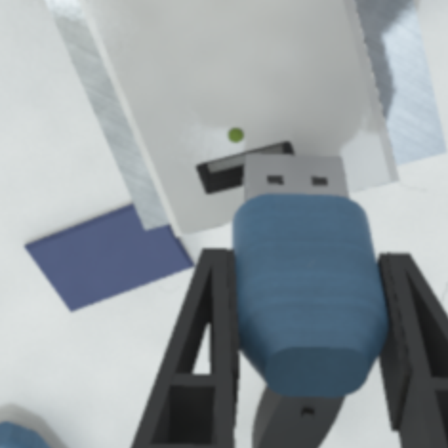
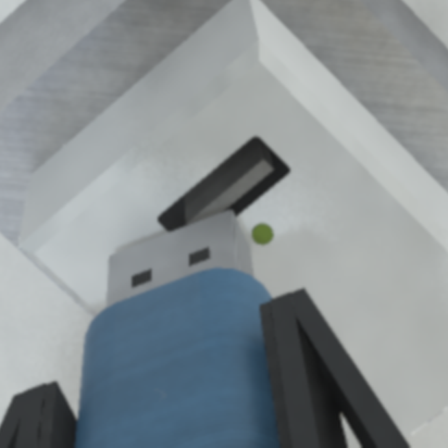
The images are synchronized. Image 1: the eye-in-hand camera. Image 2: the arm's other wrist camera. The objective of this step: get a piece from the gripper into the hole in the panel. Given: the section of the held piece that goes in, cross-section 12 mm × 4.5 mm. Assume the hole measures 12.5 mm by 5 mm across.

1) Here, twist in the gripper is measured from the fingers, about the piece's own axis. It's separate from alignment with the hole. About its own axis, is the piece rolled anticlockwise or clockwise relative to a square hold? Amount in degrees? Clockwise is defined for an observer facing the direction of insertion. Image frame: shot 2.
0°
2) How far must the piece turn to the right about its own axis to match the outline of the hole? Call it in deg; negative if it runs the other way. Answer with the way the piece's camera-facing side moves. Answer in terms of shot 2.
-20
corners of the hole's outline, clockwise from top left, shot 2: (154, 218), (256, 133), (293, 170), (191, 254)
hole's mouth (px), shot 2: (223, 194)
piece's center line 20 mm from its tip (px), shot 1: (304, 271)
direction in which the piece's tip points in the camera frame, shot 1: [-0.05, -0.62, 0.79]
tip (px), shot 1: (292, 169)
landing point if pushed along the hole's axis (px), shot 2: (178, 234)
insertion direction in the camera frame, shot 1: [-0.05, -0.62, 0.79]
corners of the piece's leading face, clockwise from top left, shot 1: (245, 152), (342, 155), (338, 185), (243, 182)
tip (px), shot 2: (179, 251)
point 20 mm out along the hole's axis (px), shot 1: (254, 268)
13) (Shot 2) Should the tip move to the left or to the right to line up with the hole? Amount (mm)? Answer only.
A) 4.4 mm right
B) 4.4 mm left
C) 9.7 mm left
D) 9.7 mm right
A
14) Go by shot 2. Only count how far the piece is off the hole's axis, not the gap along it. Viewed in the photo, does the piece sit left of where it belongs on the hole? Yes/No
Yes
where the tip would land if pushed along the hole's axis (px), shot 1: (291, 155)
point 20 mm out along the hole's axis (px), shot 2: (240, 331)
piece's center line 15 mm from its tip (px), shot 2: (184, 359)
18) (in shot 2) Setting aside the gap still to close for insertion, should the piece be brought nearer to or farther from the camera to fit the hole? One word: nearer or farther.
nearer
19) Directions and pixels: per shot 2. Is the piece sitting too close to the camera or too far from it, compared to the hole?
Too far
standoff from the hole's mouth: 2.9 mm
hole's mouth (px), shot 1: (247, 168)
